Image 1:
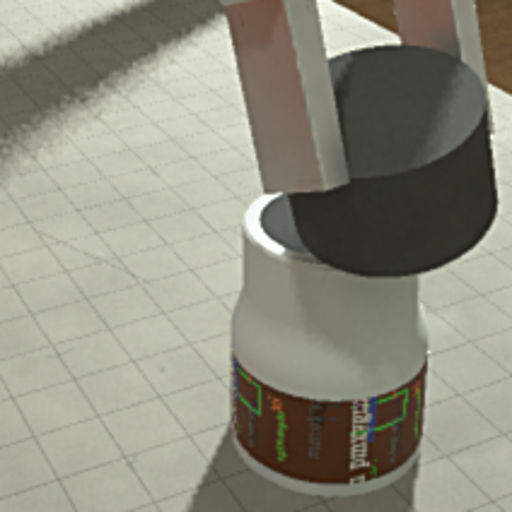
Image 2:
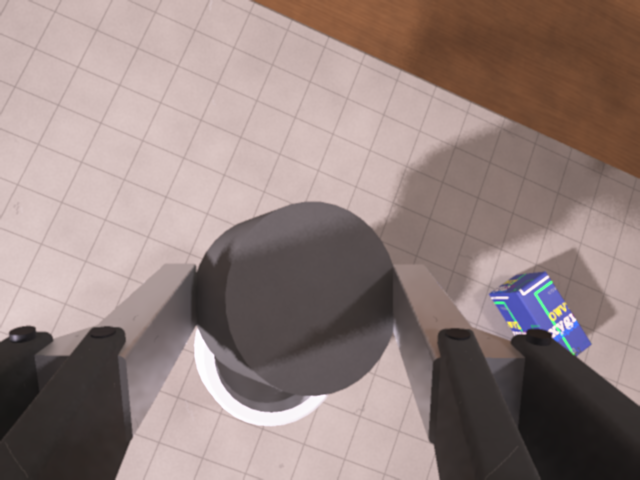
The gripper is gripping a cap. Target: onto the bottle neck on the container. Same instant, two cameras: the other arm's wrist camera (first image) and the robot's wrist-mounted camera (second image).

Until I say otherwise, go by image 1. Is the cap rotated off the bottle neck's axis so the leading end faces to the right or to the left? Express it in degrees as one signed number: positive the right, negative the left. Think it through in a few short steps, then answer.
Leading end at (394, 206)
30 mm back along its center line: (376, 113)
If it were straight, that would be at (400, 97)
The difference has a component of 23.3 px to the left
At about 4.26 px/mm, that's 23.3 / 4.26 = 5.5 mm
Its back end leans asin(5.5 / 30) = 11° that way, so its leading end points to the right
Answer: 11

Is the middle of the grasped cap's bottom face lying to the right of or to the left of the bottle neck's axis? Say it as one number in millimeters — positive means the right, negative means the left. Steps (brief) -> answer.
Leading end at (394, 206), bottle neck at (331, 220)
Gap along the axis ≈ 10.1 mm
Pushed straight on, it lands at (392, 240)
Its miss has a component of 61.6 px to the right
Scale that way ≈ 3.92 px/mm
Offset = 61.6 / 3.92 = 15.7 mm
Answer: 15.7

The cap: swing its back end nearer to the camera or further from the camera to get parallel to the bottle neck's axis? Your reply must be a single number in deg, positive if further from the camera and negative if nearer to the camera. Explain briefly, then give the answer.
If it were straight, the cap would be seen about 61° from end-on
It's seen about 48° from end-on
Its back end leans 61 - 48 = 13° nearer to the camera, so its leading end points further from the camera
Answer: 13

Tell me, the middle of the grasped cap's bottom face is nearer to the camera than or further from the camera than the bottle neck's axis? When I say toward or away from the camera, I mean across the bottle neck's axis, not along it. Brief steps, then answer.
Leading end at (394, 206), bottle neck at (331, 220)
Gap along the axis ≈ 10.1 mm
Pushed straight on, it lands at (392, 240)
Its miss has a component of 16.9 px nearer to the camera
Scale that way ≈ 1.93 px/mm
Offset = 16.9 / 1.93 = 8.8 mm
Answer: Nearer

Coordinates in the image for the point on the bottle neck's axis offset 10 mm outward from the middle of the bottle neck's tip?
(332, 186)

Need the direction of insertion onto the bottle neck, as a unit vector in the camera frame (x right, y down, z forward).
[0.03, 0.91, 0.40]

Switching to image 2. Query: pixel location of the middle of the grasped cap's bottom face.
(272, 296)

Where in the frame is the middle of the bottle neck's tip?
(273, 352)

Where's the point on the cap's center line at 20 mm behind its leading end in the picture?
(299, 296)

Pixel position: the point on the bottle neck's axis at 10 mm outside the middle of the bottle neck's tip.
(276, 354)

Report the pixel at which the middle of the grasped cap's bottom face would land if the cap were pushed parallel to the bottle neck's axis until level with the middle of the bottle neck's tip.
(269, 297)

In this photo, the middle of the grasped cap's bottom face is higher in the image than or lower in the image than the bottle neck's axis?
Higher
